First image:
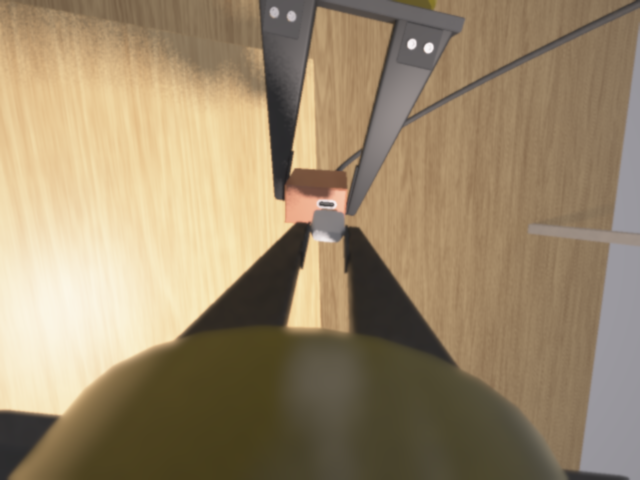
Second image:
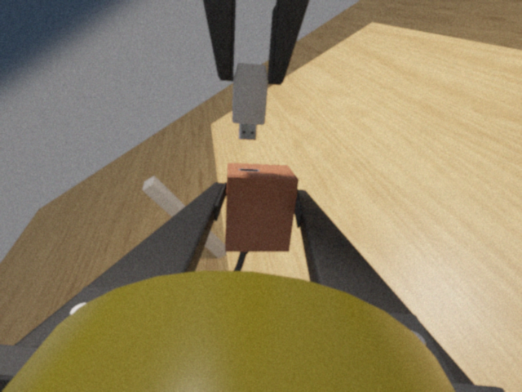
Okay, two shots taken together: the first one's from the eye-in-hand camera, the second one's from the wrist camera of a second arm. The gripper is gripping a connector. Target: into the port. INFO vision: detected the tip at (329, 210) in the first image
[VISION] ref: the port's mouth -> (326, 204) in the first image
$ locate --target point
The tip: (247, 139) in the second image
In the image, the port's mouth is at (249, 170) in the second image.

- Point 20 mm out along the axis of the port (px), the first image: (324, 217)
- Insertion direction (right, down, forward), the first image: [0.06, -0.42, 0.91]
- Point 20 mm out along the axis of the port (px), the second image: (251, 127)
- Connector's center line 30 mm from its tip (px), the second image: (251, 66)
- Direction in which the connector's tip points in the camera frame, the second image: [-0.07, 0.93, 0.37]
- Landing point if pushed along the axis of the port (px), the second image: (245, 171)
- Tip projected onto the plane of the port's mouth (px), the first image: (330, 201)
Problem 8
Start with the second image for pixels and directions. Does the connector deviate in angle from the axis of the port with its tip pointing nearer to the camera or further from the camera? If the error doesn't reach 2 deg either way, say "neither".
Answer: neither
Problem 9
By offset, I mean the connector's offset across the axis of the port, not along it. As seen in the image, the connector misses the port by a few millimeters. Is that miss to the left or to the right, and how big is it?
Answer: To the left, 1.6 mm
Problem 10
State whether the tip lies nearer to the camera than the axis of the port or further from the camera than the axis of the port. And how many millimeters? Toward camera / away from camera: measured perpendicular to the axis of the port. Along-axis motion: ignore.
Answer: Nearer, 2.0 mm
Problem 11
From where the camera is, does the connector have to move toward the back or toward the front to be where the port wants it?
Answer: back
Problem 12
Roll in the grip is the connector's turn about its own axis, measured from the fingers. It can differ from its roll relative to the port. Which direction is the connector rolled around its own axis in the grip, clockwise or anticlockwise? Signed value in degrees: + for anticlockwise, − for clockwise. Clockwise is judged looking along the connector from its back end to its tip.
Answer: 0
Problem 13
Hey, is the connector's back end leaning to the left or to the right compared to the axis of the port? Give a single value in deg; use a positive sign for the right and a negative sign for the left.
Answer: 0
